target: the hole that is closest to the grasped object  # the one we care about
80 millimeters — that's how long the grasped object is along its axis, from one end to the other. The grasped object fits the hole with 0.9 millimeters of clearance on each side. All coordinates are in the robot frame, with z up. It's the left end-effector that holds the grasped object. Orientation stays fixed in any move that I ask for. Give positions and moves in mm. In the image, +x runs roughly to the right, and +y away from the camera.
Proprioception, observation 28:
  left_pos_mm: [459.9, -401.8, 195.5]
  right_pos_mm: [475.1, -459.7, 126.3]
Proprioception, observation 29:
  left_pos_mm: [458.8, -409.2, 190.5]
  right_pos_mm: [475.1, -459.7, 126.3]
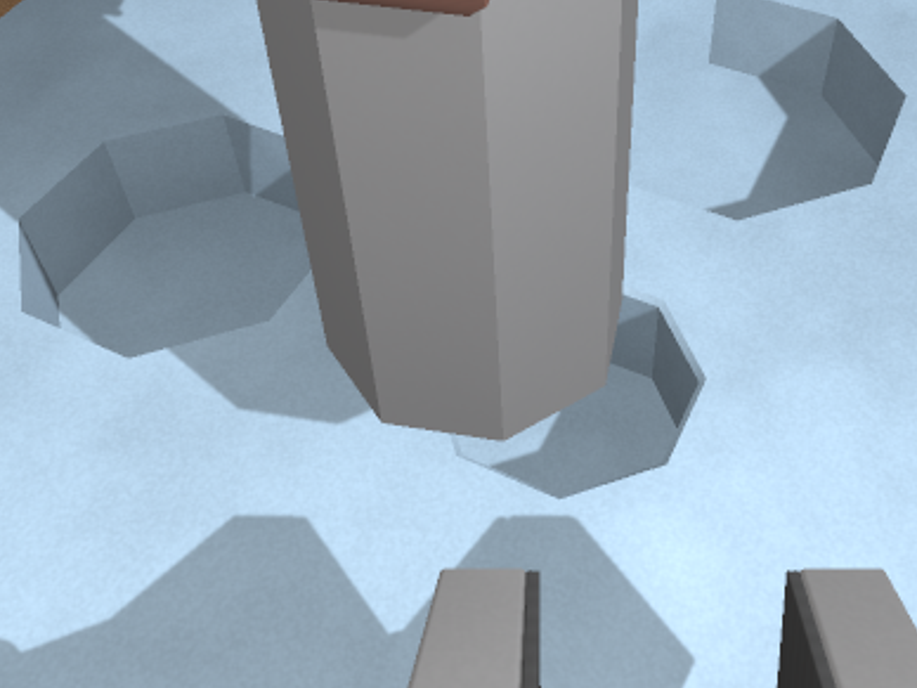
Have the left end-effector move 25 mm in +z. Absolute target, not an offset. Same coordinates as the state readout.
[458.8, -409.2, 215.5]
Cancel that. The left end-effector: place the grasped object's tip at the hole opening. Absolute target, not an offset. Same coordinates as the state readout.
[471.5, -399.8, 165.5]
